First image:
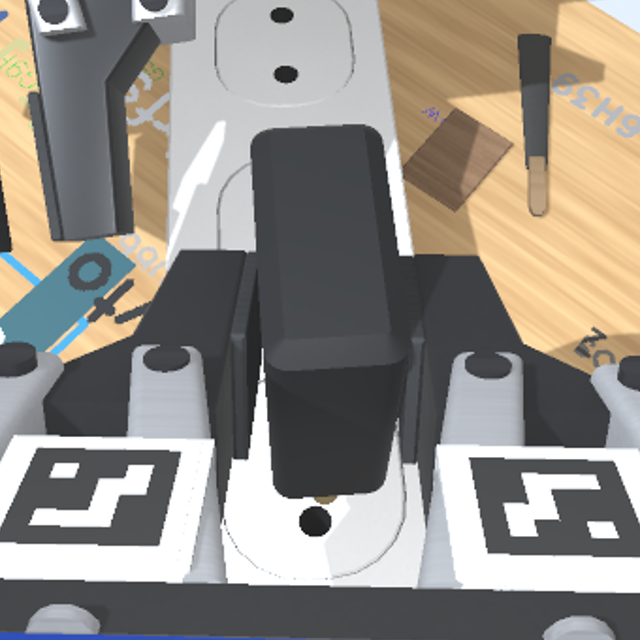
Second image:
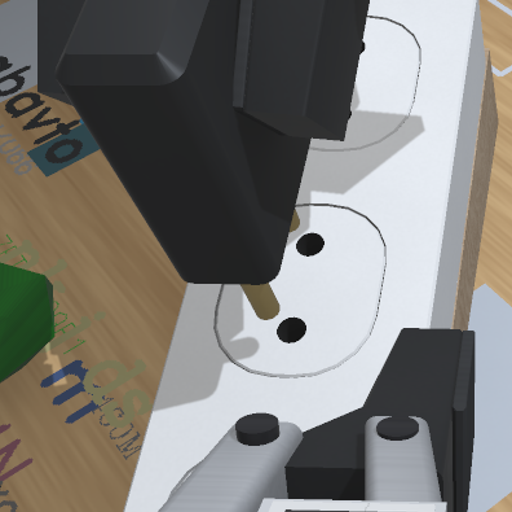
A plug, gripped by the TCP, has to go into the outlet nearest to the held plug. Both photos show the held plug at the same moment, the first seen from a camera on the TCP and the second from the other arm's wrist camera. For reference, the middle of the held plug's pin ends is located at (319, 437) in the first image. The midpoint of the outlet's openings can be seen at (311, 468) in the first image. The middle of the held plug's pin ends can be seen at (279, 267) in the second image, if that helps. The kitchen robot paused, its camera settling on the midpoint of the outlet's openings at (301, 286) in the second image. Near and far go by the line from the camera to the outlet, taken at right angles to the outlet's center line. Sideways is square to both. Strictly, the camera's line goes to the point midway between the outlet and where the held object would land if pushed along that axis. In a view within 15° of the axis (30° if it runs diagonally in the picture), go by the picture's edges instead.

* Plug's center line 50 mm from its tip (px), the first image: (325, 273)
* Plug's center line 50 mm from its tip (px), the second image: (173, 39)
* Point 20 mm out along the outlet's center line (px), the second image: (270, 221)
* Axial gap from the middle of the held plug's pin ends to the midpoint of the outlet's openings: 8.6 mm
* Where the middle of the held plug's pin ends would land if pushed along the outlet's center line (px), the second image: (292, 292)
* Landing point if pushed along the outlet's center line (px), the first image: (319, 459)
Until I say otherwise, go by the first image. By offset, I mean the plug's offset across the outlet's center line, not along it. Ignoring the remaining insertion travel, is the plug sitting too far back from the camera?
Yes.
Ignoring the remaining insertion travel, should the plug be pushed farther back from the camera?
No.
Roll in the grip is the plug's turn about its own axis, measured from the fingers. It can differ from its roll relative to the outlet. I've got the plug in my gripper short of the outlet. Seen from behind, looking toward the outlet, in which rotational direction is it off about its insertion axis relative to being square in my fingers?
Counter-clockwise
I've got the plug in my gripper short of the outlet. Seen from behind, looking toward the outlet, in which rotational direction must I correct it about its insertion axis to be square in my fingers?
Clockwise
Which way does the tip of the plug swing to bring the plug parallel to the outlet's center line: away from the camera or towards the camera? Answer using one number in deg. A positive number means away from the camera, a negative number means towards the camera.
-3
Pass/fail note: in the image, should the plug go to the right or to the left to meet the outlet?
To the left
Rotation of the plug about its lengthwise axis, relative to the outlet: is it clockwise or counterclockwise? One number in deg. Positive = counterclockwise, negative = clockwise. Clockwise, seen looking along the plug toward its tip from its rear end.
1
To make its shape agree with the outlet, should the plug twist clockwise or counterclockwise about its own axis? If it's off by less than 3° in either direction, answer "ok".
ok
